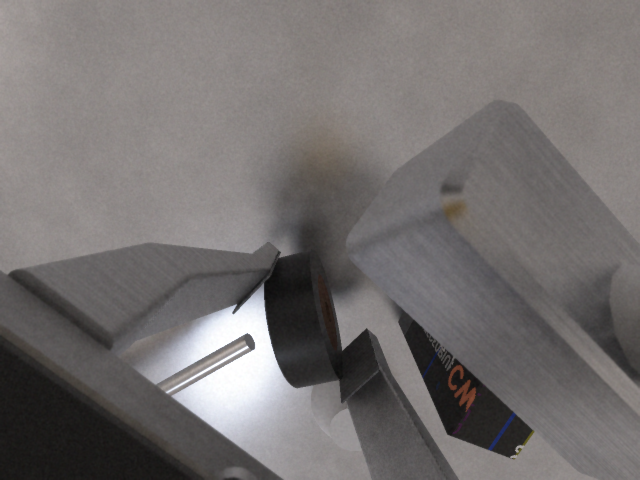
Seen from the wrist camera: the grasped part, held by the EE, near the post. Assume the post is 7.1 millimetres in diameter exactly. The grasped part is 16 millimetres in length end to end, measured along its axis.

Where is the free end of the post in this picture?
[250, 341]

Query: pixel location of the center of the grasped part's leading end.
[286, 320]

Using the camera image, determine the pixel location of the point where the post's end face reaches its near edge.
[246, 343]

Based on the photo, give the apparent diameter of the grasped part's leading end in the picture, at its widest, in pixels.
131

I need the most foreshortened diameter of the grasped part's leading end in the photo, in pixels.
35

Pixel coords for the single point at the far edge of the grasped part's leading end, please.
[299, 312]

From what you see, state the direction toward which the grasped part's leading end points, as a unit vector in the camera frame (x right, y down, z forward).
[-0.96, 0.24, 0.11]

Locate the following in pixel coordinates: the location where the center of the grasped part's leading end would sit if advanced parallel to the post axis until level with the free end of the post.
[247, 342]

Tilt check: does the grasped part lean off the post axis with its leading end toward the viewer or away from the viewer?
Toward

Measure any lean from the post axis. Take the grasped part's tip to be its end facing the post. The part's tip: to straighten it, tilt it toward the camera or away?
Away, by 4.5°.

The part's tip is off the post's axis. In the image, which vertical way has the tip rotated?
Up

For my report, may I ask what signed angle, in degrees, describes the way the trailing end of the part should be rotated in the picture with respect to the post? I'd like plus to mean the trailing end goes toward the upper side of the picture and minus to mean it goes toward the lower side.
+16.2°

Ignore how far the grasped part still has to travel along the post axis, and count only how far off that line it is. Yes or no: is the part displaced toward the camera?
Yes

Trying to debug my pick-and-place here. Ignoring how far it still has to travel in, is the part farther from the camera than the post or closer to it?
Closer
